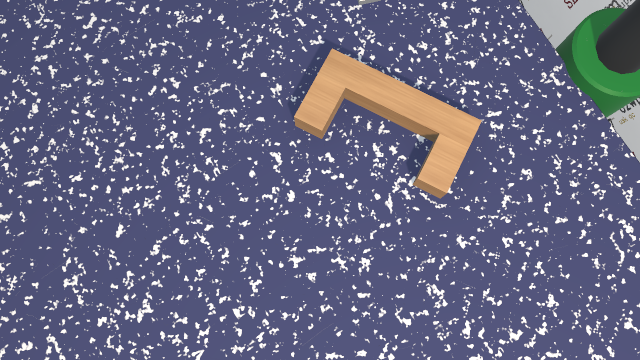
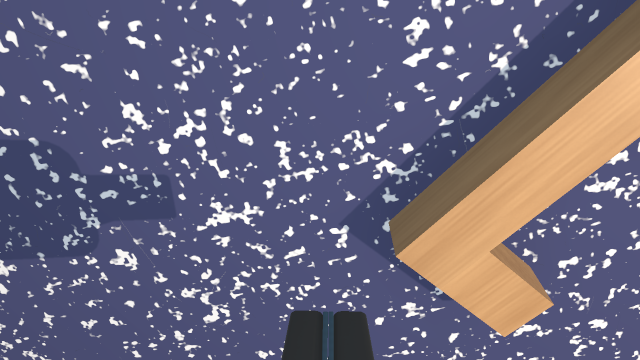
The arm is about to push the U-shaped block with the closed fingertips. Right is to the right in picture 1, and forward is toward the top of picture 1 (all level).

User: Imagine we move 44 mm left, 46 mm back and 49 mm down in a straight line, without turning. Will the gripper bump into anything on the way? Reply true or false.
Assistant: false
